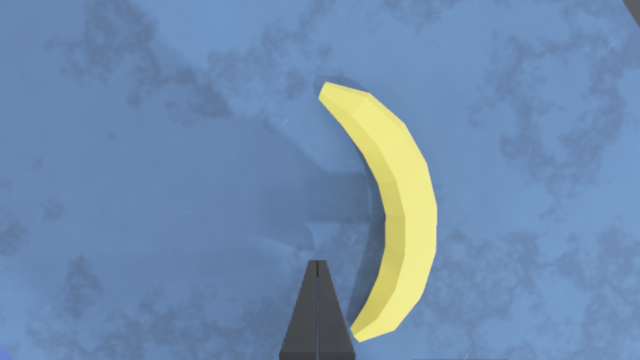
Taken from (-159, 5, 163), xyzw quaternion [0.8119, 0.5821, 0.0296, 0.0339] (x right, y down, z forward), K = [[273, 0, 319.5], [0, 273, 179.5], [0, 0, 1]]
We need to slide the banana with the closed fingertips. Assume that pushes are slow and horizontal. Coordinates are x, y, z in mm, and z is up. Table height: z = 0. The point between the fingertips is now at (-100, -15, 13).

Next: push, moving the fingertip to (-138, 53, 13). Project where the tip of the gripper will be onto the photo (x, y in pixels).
(412, 163)

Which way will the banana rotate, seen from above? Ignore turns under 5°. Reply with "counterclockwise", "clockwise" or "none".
clockwise

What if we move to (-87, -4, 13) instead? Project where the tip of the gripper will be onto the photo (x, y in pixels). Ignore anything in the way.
(341, 280)

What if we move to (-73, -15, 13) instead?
(332, 308)

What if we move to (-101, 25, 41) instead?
(397, 260)
